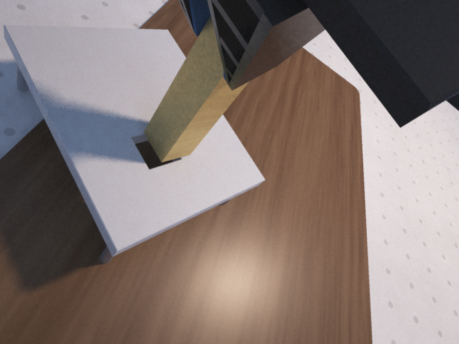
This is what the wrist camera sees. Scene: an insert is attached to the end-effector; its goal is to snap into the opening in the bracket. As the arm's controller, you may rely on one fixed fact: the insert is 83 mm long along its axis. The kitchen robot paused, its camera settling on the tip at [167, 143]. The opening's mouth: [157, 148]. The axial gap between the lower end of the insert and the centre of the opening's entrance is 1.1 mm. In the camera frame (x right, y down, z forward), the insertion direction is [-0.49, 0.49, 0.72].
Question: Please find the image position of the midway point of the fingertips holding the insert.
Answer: [232, 45]

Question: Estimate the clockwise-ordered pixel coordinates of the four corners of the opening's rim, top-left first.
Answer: [131, 136], [164, 129], [181, 158], [149, 169]

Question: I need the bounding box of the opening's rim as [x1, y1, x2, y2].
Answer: [131, 129, 181, 169]

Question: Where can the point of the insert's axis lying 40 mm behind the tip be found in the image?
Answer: [208, 83]

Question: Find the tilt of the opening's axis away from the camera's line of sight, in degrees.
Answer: 38 degrees

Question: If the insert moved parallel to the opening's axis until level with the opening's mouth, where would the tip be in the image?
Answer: [166, 145]

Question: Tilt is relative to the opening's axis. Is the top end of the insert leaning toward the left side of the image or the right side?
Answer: Right side

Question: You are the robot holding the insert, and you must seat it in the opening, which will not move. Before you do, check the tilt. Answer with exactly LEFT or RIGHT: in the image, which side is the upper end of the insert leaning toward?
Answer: RIGHT

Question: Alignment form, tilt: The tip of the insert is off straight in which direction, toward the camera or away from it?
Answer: The tip is off straight by 5° toward the camera.

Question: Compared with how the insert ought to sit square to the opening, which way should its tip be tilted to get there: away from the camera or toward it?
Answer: Away from the camera

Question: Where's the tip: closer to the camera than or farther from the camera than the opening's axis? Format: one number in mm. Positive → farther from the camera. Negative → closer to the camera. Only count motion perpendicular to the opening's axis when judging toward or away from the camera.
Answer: 4.6

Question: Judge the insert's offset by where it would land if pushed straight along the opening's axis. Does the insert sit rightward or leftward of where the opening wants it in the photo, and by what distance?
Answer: Rightward, 3.0 mm

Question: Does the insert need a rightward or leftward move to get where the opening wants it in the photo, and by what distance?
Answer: Leftward, 3.0 mm

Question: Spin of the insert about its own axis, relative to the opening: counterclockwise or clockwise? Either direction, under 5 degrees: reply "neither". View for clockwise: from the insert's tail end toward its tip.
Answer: neither

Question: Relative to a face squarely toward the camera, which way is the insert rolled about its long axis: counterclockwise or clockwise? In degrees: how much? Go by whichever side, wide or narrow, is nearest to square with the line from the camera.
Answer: clockwise, 33 degrees

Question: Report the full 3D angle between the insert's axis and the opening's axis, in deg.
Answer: 5 degrees
